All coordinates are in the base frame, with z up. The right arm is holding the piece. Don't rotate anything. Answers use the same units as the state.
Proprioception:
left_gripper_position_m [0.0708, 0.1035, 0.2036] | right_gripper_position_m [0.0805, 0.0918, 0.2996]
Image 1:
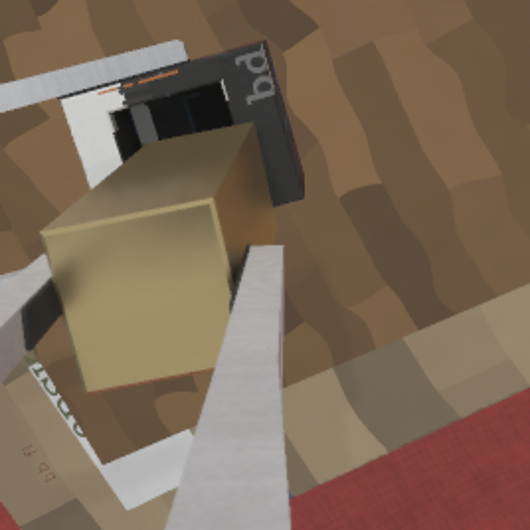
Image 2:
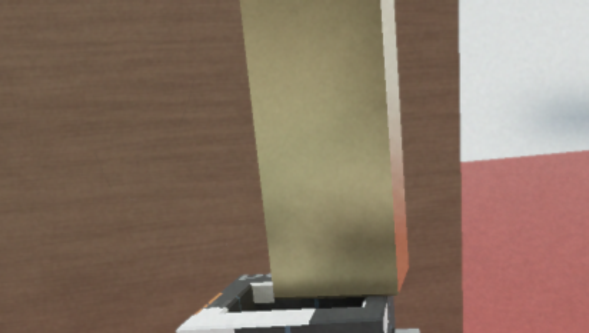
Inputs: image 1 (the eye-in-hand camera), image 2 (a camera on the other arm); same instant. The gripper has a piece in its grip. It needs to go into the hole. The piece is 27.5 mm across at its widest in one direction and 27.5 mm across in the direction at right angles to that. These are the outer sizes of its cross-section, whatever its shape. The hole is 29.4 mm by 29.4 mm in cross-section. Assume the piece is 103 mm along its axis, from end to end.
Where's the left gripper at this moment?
[0.0708, 0.1035, 0.2036]
